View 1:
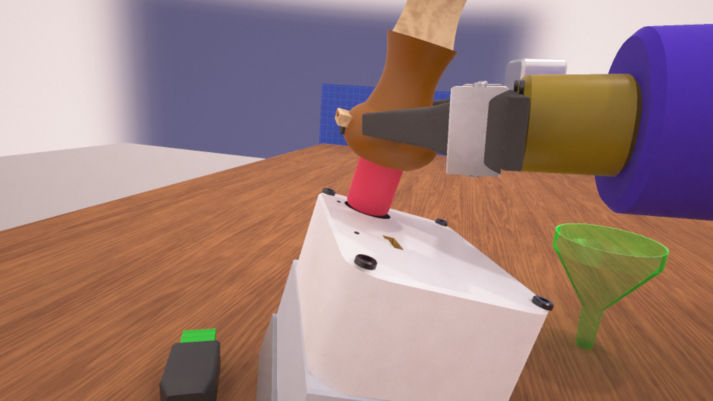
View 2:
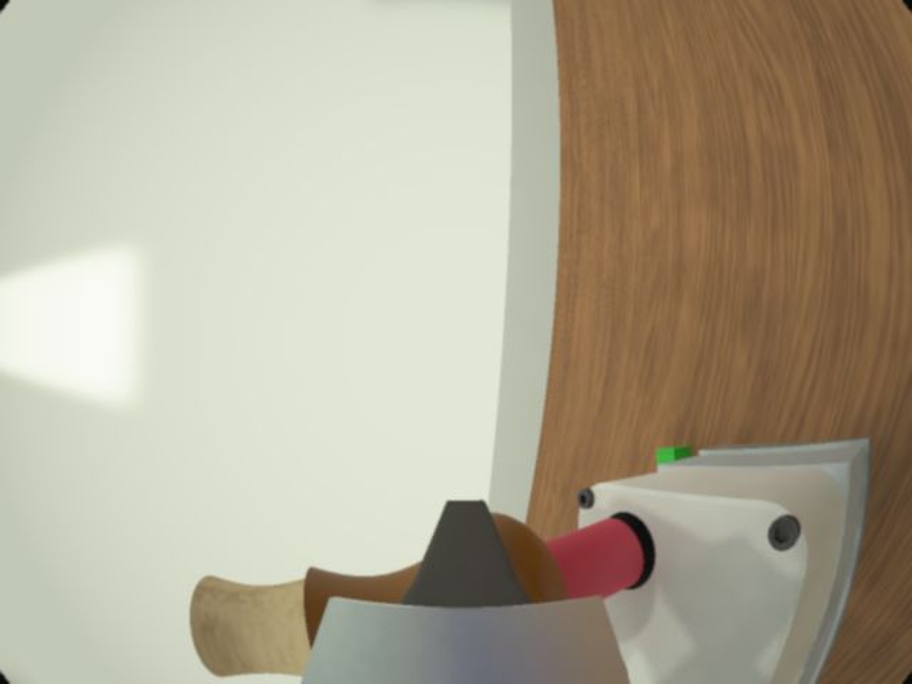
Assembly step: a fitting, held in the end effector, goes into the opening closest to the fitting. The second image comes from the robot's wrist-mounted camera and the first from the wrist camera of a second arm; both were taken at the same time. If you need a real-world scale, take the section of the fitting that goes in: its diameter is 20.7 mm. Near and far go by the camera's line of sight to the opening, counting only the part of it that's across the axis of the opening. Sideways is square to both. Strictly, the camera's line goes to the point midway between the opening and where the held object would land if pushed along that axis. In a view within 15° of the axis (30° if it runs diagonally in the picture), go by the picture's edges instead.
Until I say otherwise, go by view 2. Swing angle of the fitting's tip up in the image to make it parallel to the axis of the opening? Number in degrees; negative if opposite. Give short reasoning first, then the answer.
Tip at (618, 551)
50 mm back along its center line: (434, 614)
If it were straight, that would be at (433, 588)
The difference has a component of 26.6 px down in the image
At about 4.27 px/mm, that's 26.6 / 4.27 = 6.2 mm
Its rear end leans asin(6.2 / 50) = 7° that way, so its tip points up in the image
=> -7
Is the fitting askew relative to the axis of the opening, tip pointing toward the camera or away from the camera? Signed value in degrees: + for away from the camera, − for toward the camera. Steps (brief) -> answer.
If it were straight, the fitting would be seen about 49° from end-on
It's seen about 56° from end-on
Its rear end leans 56 - 49 = 7° away from the camera, so its tip points toward the camera
=> -7
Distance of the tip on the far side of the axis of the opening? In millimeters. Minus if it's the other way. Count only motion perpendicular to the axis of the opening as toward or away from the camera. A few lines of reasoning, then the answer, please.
View 2: tip at (618, 551), opening at (624, 551)
View 1: tip at (367, 205), opening at (367, 209)
Let g be the gap along the axis, d the offset away from view 2's camera, and s the offset downward in view 2
s ≈ -0.5 mm
In view 2 it looks 1.6 mm out along the axis: 0.74 g + 0.67 d = 1.6
In view 1 it looks 1.8 mm out along the axis: 0.98 g - 0.14 d - 0.15 s = 1.8
Solving: g = 1.8 mm, d = 0.4 mm
=> +0.4
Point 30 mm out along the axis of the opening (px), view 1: (387, 148)
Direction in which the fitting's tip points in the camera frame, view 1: [-0.29, 0.89, 0.36]
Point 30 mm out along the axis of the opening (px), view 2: (528, 577)
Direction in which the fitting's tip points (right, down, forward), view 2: [0.96, -0.09, 0.27]
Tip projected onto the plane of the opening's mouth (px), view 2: (623, 550)
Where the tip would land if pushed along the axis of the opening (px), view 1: (366, 209)
